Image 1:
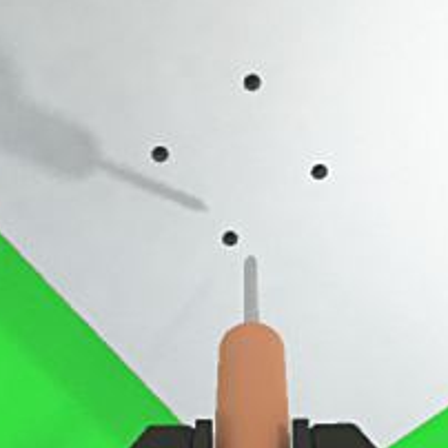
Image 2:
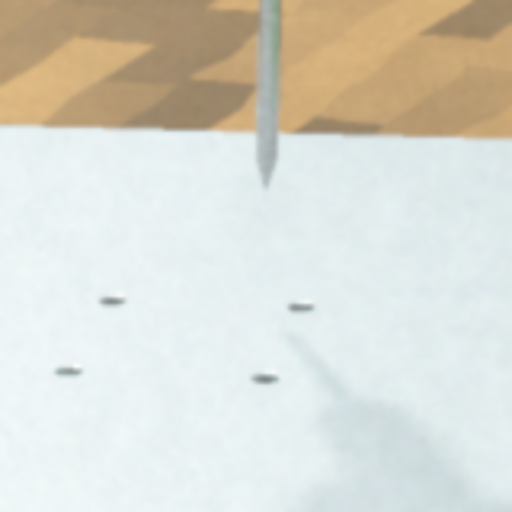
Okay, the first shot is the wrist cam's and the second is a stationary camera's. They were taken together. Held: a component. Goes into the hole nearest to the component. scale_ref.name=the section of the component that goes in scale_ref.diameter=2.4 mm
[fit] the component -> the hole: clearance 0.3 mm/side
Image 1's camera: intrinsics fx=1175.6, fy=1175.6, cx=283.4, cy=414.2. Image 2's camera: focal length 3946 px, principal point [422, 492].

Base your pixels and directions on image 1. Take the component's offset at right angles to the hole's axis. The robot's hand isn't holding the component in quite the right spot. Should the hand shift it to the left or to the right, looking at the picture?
It should shift it to the left.

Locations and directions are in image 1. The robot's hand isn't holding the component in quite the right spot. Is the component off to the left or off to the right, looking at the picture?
It's off to the right.

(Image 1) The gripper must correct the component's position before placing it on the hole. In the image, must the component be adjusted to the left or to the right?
To the left

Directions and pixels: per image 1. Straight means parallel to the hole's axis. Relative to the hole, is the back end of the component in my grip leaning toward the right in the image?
No

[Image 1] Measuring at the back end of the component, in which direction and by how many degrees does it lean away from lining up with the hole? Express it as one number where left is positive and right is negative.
+6°

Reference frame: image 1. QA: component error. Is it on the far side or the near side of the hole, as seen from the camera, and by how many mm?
Near side, 1.7 mm

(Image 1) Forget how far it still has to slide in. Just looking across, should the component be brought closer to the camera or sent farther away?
farther away

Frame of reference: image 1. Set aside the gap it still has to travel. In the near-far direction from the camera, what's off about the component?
It's too near the camera.

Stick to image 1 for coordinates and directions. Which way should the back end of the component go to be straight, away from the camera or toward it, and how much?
Away from the camera, 3 degrees.

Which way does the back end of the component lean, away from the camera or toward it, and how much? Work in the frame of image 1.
Toward the camera, 3 degrees.
